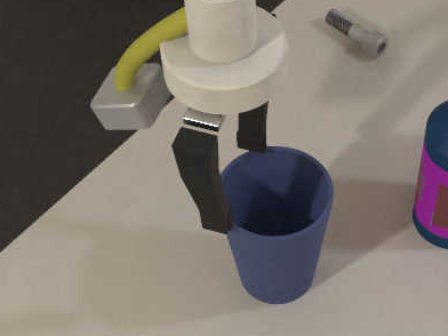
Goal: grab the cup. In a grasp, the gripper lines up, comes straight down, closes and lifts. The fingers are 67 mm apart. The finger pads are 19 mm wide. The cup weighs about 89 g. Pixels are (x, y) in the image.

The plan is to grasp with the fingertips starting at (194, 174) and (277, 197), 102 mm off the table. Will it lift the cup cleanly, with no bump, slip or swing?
Yes
